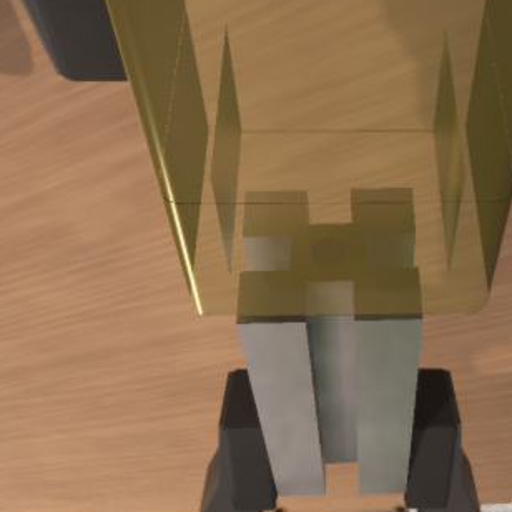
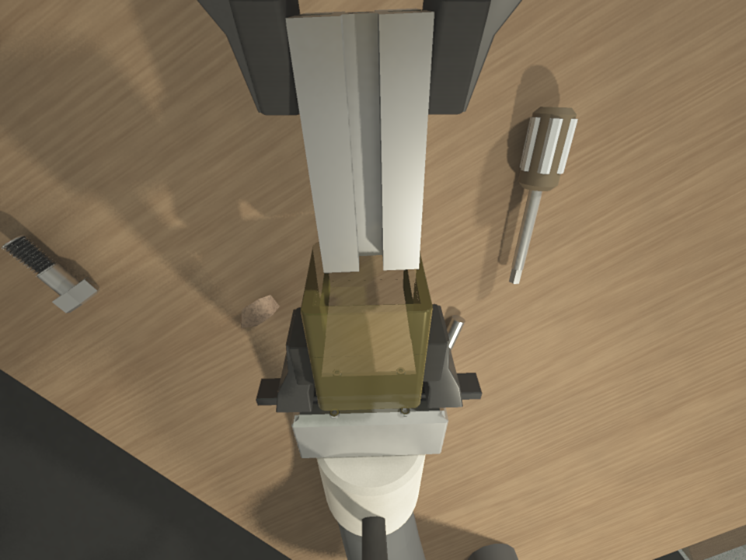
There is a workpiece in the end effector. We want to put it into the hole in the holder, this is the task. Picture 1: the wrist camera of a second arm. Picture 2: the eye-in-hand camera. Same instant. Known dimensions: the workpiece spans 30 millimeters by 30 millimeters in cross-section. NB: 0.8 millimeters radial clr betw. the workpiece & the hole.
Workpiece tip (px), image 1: [329, 251]
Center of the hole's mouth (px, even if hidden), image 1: [338, 208]
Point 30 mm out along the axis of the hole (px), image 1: [340, 327]
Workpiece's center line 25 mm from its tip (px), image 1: [335, 341]
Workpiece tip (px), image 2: [370, 244]
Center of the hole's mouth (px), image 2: [366, 272]
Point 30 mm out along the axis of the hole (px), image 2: [363, 195]
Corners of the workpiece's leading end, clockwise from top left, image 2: [330, 224], [408, 221], [418, 268], [323, 272]
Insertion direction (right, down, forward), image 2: [0.01, 0.78, 0.63]
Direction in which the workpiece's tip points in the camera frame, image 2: [0.03, 0.78, 0.63]
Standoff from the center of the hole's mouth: 11.0 mm
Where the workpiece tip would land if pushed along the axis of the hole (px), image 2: [370, 269]
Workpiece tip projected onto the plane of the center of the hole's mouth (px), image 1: [327, 202]

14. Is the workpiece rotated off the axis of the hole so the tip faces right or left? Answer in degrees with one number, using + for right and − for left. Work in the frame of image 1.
-1

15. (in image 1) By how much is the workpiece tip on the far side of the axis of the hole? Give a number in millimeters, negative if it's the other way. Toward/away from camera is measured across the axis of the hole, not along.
1.3

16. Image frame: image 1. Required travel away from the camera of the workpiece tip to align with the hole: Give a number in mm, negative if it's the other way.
-1.3

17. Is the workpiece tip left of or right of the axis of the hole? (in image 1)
Left

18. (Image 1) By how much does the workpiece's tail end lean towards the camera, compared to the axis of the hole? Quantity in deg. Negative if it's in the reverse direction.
0
